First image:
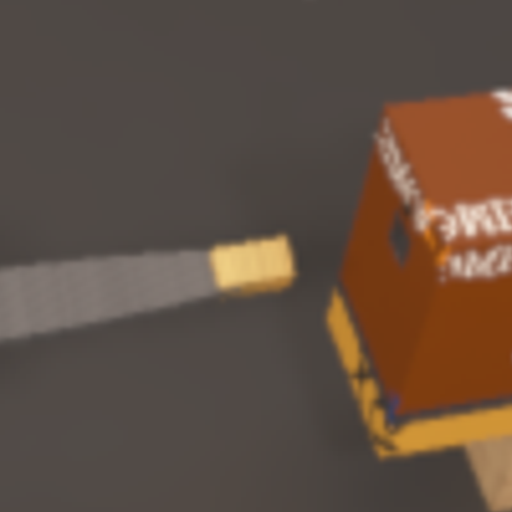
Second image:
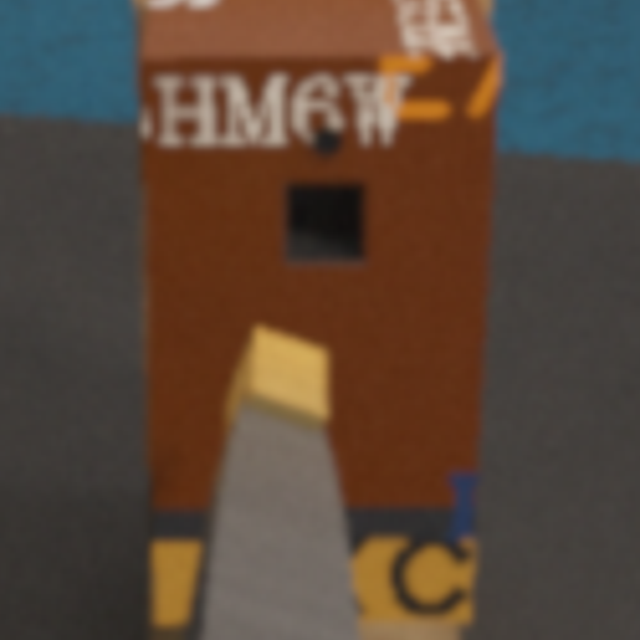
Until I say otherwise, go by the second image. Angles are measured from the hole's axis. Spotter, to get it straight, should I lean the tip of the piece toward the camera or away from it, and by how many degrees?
Away from the camera, 5°

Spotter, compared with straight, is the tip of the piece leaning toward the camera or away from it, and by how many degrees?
Toward the camera, 5°

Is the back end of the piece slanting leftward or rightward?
It slants leftward.

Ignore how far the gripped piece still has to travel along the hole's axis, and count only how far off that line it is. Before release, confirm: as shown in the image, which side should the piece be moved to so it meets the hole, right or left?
Right

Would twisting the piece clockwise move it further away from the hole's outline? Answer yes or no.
Yes

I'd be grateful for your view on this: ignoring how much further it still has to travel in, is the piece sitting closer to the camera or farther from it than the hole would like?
farther

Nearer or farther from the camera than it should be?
farther
